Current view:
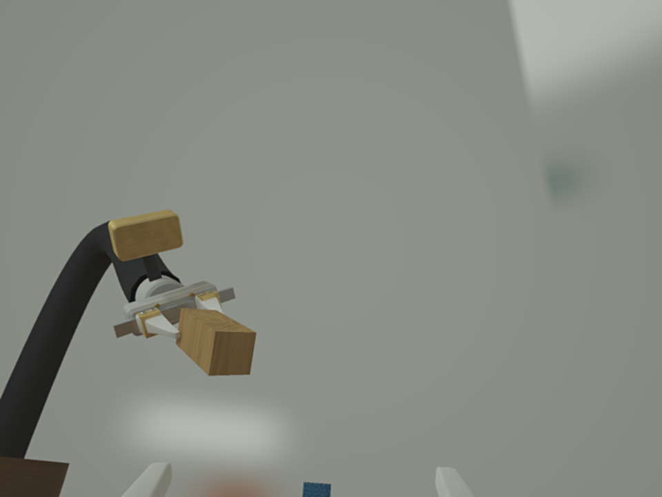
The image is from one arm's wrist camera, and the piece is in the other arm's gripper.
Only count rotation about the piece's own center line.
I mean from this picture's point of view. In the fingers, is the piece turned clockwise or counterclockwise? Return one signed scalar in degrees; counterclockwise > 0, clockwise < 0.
-22
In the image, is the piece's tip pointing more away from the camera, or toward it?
Toward
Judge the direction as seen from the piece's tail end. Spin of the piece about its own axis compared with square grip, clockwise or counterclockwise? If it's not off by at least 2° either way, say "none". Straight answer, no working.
Counterclockwise
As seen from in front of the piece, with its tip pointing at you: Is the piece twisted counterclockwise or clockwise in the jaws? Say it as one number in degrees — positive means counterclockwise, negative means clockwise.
-22
